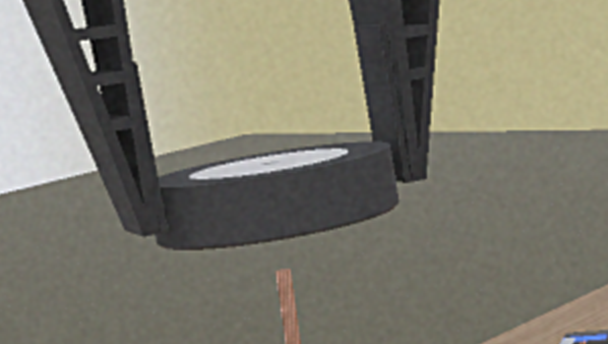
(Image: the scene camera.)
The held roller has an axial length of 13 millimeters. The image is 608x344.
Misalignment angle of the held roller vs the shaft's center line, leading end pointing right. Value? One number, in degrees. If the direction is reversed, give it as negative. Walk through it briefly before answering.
Leading end at (280, 223)
10 mm back along its center line: (272, 178)
If it were straight, that would be at (274, 178)
The difference has a component of 1.6 px left
At about 4.85 px/mm, that's 1.6 / 4.85 = 0.3 mm
Its top leans asin(0.3 / 10) = 2° that way, so its leading end points right
Answer: 2
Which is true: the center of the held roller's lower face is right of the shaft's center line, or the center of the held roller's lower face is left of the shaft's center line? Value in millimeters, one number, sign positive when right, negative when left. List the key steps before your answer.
Leading end at (280, 223), shaft at (283, 270)
Gap along the axis ≈ 9.7 mm
Pushed straight on, it lands at (286, 267)
Its miss has a component of 4.0 px right
Scale that way ≈ 4.83 px/mm
Offset = 4.0 / 4.83 = 0.8 mm
Answer: 0.8
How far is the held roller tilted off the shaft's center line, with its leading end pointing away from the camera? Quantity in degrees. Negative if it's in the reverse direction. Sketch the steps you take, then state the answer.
If it were straight, the held roller would be seen about 80° from end-on
It's seen about 82° from end-on
Its top leans 82 - 80 = 2° farther from the camera, so its leading end points closer to the camera
Answer: -2
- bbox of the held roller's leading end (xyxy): [156, 199, 398, 251]
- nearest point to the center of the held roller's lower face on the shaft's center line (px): (276, 226)
